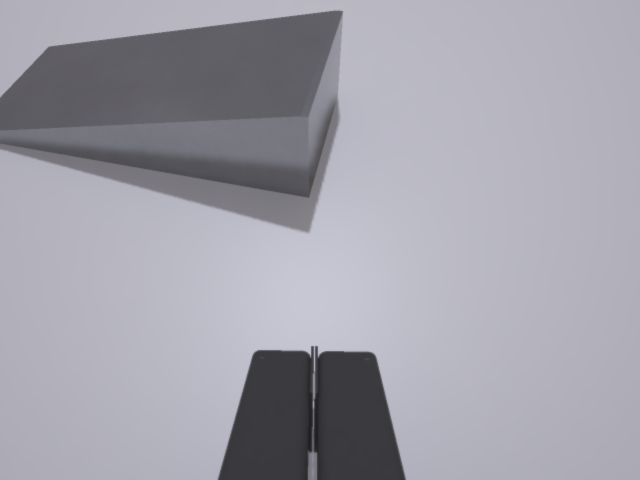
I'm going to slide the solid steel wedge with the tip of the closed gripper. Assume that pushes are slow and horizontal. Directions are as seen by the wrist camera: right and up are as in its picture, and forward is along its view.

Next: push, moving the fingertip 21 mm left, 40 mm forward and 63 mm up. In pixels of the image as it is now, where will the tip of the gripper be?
(247, 124)

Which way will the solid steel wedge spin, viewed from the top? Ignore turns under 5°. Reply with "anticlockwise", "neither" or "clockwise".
anticlockwise
